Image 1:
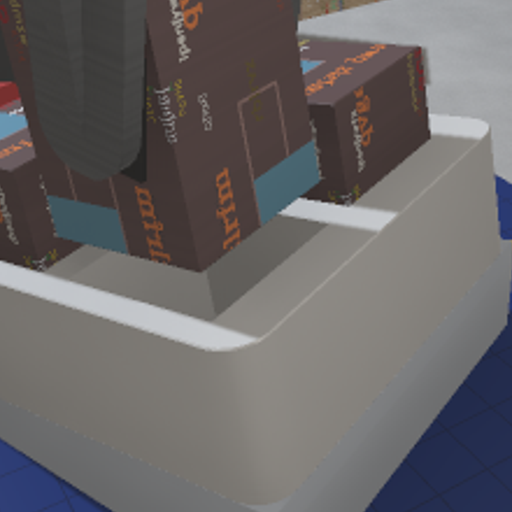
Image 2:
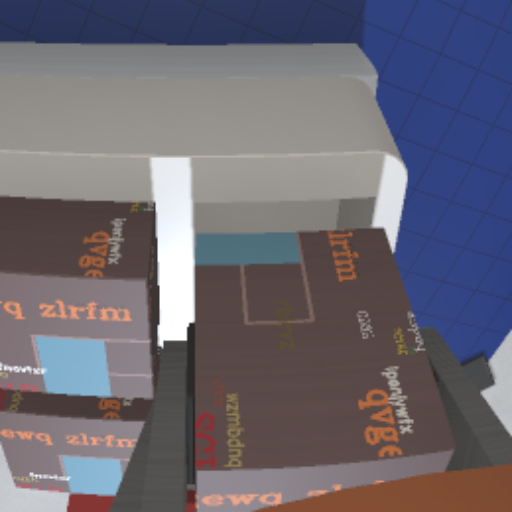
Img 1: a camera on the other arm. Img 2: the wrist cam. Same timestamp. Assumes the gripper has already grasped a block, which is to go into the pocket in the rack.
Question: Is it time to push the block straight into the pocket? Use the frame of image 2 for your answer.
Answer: Yes. It's lined up and straight, so push it straight in.
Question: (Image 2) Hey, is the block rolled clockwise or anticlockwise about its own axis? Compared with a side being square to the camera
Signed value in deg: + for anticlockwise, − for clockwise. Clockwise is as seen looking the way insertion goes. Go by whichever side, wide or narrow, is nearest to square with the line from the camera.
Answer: -9
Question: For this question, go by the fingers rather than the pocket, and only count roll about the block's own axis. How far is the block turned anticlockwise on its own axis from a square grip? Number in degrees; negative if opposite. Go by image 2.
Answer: 0
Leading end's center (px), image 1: (190, 210)
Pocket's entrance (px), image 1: (199, 251)
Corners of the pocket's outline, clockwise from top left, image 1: (66, 280), (190, 197), (329, 223), (211, 322)
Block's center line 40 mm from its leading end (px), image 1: (149, 16)
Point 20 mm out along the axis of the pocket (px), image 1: (180, 161)
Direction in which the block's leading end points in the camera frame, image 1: [0.16, 0.92, 0.35]
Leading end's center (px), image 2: (284, 296)
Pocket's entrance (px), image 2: (280, 267)
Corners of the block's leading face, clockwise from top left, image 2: (195, 232), (383, 225), (360, 346), (195, 353)
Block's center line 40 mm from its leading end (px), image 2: (306, 451)
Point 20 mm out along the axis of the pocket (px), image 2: (289, 332)
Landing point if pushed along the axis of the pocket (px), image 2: (280, 267)
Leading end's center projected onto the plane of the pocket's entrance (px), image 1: (199, 251)
